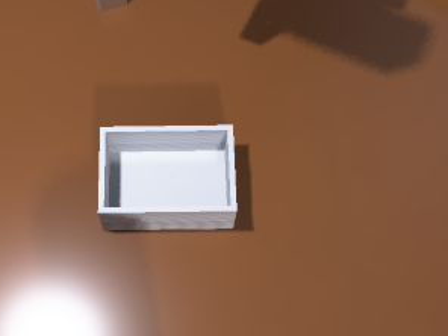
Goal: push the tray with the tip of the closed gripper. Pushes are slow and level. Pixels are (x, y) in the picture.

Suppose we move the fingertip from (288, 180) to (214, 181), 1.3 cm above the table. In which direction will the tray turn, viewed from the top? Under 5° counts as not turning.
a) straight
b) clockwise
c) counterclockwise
a
